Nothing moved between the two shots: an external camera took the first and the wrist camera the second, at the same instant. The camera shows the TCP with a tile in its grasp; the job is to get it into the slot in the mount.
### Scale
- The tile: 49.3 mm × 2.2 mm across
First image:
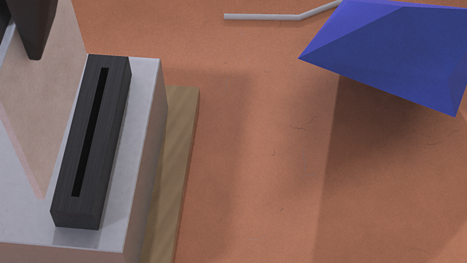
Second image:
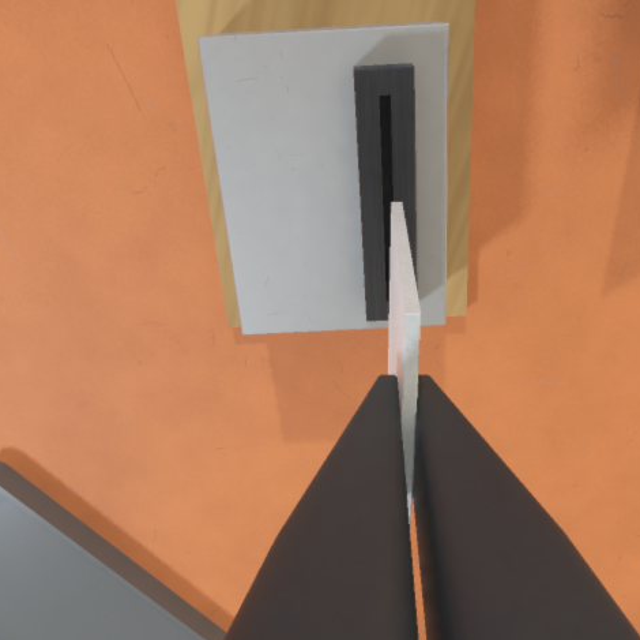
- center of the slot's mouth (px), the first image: [90, 129]
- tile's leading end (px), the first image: [63, 124]
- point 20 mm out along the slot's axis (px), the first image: [80, 92]
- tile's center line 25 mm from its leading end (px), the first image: [45, 74]
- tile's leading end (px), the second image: [393, 313]
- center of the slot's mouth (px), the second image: [388, 206]
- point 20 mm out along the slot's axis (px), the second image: [392, 229]
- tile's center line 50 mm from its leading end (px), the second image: [405, 445]
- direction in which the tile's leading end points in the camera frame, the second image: [0.00, -0.52, 0.86]
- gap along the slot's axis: 27 mm
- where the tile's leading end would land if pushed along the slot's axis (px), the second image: [388, 271]
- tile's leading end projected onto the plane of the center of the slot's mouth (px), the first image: [78, 173]
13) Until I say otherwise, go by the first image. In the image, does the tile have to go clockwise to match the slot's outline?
No.
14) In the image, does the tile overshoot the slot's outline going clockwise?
Yes.
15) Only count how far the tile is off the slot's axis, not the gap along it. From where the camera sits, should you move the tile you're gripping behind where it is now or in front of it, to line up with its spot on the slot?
Behind
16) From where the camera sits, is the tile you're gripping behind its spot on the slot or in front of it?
In front
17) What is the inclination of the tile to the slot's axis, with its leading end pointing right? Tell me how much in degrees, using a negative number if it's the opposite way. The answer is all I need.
1
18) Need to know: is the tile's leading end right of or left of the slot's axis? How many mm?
left, 7 mm
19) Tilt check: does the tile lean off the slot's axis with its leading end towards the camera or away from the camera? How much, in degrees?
away, 1 degree
